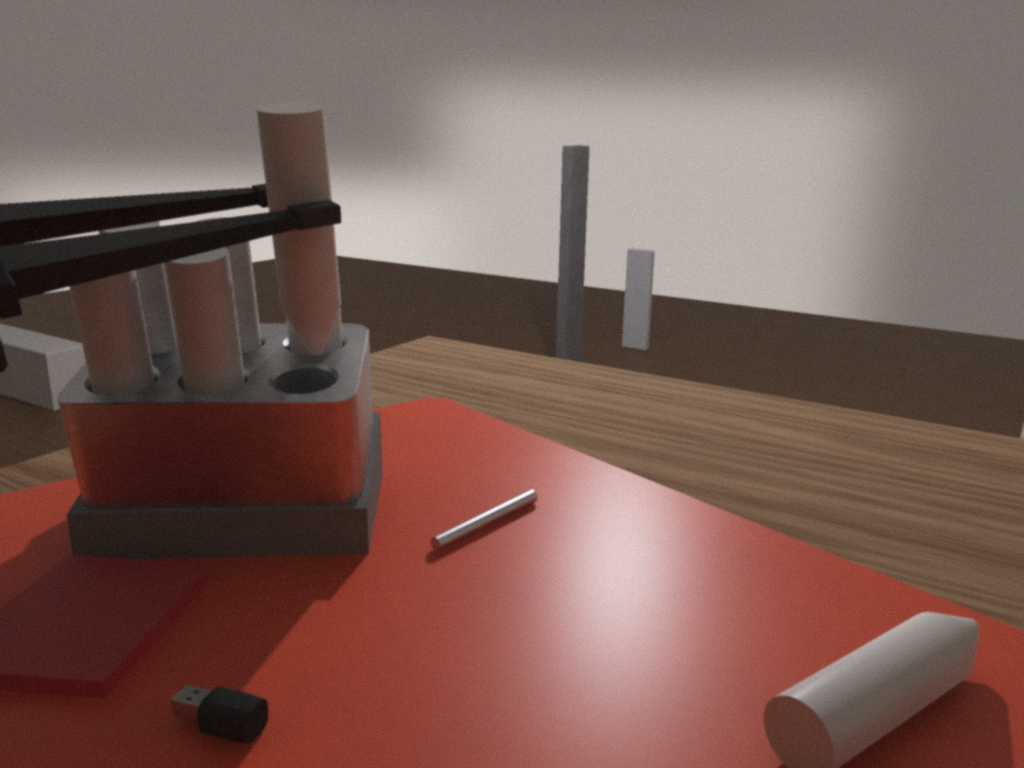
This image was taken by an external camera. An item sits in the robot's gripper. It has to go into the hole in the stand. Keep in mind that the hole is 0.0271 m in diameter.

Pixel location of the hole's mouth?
(304, 377)
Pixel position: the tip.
(315, 351)
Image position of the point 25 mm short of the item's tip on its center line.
(310, 299)
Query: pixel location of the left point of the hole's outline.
(272, 380)
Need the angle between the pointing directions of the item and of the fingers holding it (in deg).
89
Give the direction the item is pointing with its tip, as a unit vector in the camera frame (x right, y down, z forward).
[-0.02, 0.89, 0.46]
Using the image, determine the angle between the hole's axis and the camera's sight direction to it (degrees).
63
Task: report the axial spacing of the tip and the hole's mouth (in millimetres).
10.9
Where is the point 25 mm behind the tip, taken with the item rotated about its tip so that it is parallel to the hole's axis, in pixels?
(311, 299)
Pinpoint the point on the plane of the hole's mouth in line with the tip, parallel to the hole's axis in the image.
(317, 373)
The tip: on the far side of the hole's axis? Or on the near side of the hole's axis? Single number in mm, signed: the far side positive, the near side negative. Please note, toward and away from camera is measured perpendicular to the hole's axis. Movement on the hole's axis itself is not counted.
3.2
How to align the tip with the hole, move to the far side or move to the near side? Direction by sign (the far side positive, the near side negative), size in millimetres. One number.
-3.2
